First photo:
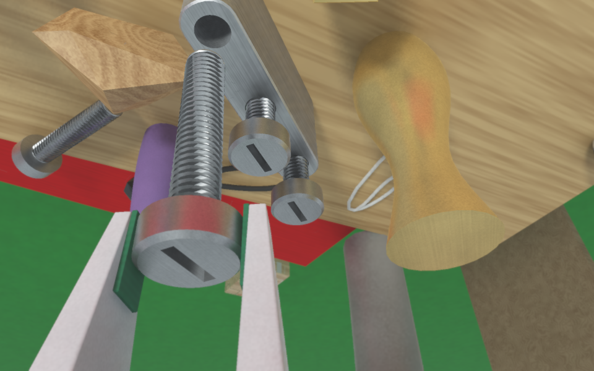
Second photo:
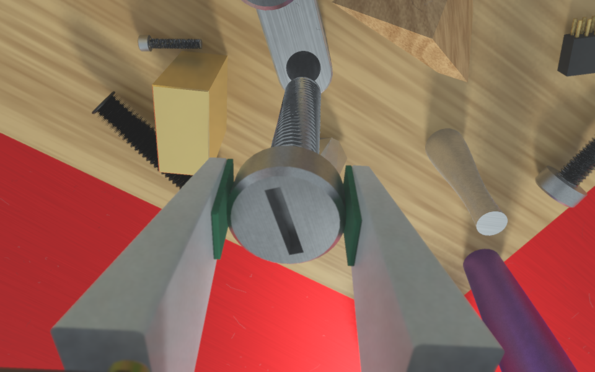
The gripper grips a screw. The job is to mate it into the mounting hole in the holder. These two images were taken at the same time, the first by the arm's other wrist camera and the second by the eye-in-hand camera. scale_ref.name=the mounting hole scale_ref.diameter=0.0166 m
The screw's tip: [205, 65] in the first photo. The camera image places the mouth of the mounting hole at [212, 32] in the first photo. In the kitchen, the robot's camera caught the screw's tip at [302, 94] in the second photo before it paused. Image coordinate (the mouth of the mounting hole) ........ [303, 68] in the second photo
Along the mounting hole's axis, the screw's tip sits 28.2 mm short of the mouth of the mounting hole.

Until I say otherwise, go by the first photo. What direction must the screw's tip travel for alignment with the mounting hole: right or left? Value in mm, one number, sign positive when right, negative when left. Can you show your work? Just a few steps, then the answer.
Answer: Tip at [205, 65], mounting hole at [212, 32]
Gap along the axis ≈ 28.2 mm
Pushed straight in, it lands at [211, 27]
Its miss has a component of 1.7 px left
Scale that way ≈ 2.31 px/mm
Offset = 1.7 / 2.31 = 0.7 mm
Final answer: 0.7

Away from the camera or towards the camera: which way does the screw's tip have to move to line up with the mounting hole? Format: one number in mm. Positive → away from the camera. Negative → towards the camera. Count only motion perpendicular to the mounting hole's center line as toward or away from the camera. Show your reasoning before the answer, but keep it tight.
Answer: The first photo: tip at [205, 65], mounting hole at [212, 32]
The second photo: tip at [302, 94], mounting hole at [303, 68]
Let g be the gap along the axis, d the offset away from the first photo's camera, and s the offset to the right in the first photo
s ≈ -0.8 mm
In the first photo it looks 13.1 mm out along the axis: 0.54 g + 0.84 d = 13.1
In the second photo it looks 10.7 mm out along the axis: 0.29 g - 0.88 d - 0.38 s = 10.7
Solving: g = 28.2 mm, d = -2.5 mm
Final answer: 2.5

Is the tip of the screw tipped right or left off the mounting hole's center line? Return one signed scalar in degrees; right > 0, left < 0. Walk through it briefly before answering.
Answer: Tip at [205, 65]
50 mm back along its center line: [198, 155]
If it were straight, that would be at [191, 156]
The difference has a component of 7.0 px right
At about 3.11 px/mm, that's 7.0 / 3.11 = 2.3 mm
Its back end leans asin(2.3 / 50) = 3° that way, so its tip points left
Final answer: -3

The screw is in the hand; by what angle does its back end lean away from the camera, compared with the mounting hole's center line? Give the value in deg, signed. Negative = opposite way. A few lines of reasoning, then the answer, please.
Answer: If it were straight, the screw would be seen about 37° from end-on
It's seen about 36° from end-on
Its back end leans 37 - 36 = 1° towards the camera, so its tip points away from the camera
Final answer: -1

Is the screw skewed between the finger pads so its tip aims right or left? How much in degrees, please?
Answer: 3° left
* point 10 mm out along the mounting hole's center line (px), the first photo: [210, 44]
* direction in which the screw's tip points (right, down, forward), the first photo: [-0.09, -0.77, 0.63]
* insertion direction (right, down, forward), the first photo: [-0.04, -0.78, 0.63]
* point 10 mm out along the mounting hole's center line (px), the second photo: [303, 74]
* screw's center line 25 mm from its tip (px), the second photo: [299, 117]
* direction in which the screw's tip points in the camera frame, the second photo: [0.06, -0.53, 0.84]
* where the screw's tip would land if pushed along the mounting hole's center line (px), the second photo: [302, 73]
